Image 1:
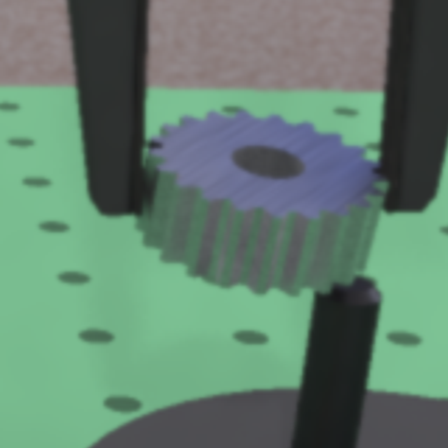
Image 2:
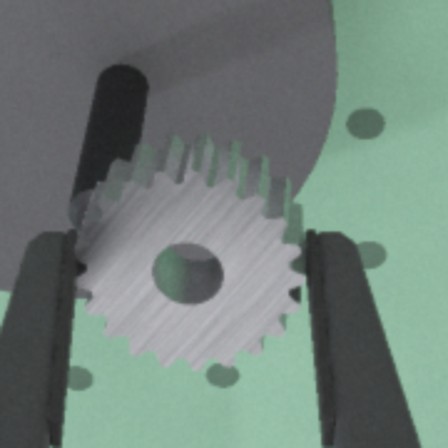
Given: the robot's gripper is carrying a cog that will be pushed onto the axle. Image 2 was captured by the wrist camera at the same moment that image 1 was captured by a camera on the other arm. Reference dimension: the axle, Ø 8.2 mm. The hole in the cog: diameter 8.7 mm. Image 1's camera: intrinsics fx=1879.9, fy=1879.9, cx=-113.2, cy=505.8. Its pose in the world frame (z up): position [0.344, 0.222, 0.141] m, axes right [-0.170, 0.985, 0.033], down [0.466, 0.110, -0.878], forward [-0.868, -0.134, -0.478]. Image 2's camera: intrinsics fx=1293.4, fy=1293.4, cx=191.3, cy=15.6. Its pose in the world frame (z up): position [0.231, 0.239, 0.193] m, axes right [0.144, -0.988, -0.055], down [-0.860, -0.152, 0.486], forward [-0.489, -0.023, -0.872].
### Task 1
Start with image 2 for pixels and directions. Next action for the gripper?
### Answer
Swing the cog's tail end 4° to the right and 7° away from the viewer, pivoting on its leading end. Move the cog 13 mm to the left and 6 mm away from the viewer. Then slide it straight on.
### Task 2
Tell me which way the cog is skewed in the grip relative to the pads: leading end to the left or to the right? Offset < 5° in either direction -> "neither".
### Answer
Right
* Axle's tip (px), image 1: [350, 282]
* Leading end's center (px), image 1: [251, 237]
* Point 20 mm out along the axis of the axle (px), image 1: [375, 123]
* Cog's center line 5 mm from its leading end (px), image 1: [259, 199]
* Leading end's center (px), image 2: [196, 231]
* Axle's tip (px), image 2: [97, 219]
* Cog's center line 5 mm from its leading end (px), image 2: [192, 252]
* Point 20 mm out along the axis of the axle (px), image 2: [77, 323]
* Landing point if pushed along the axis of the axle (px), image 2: [199, 198]
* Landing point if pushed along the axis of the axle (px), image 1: [244, 290]
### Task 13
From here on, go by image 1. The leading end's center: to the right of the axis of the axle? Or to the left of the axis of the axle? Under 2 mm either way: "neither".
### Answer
Left
